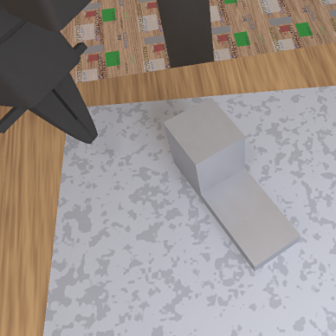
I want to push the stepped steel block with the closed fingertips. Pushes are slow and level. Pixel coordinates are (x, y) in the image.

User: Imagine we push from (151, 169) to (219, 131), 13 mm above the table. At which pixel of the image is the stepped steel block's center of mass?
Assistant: (217, 167)

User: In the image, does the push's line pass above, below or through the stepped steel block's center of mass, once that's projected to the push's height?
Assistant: Above it

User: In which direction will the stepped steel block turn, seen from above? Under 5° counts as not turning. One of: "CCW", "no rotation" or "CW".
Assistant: CW
